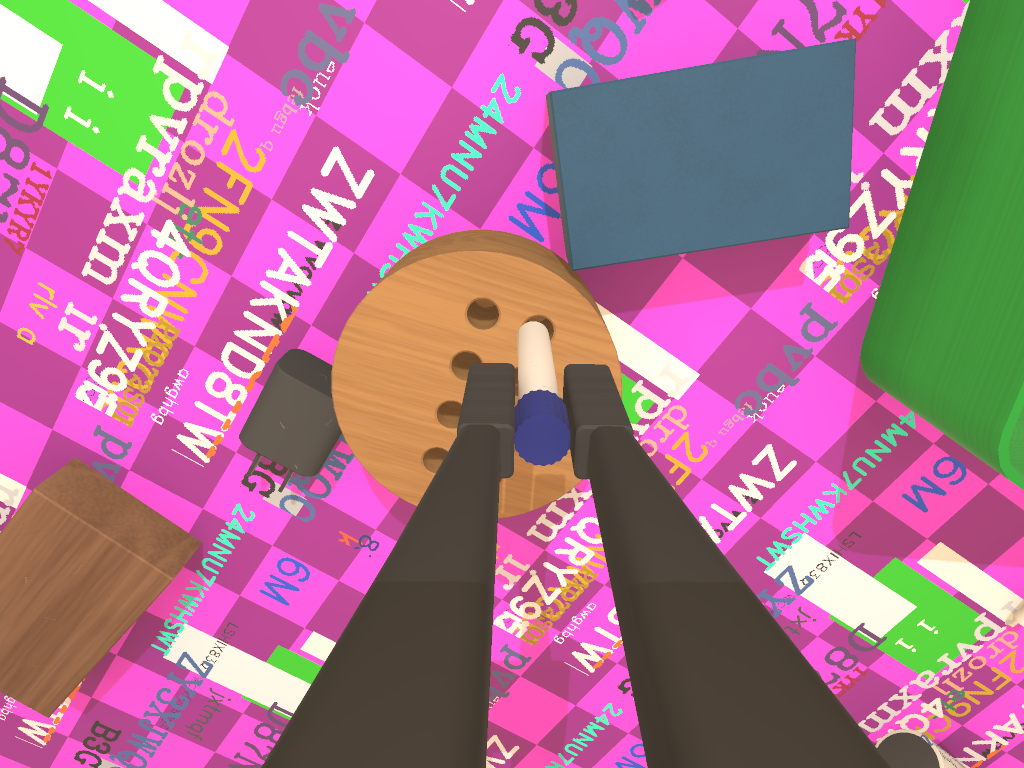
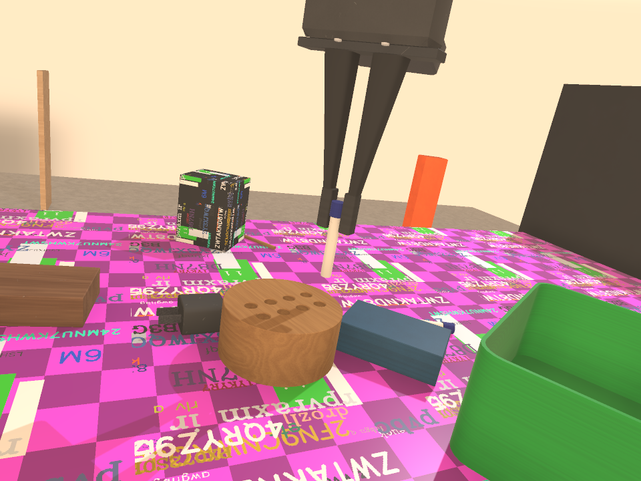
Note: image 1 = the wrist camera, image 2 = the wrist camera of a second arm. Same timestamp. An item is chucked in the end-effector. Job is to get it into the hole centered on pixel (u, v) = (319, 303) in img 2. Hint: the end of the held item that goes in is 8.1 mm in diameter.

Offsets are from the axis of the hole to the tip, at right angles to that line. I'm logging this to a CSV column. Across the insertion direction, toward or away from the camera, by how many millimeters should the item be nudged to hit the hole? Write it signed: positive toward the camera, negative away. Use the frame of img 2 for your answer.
5.8
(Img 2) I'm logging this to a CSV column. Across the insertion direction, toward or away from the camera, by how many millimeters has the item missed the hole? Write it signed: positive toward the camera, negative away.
-5.8
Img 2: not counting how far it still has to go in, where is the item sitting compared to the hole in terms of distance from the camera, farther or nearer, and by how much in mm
farther, 5.8 mm
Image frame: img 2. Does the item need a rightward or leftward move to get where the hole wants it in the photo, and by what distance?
Leftward, 0.9 mm
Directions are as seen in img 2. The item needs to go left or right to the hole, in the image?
Left
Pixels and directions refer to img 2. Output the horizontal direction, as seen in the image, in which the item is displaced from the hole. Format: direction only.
right
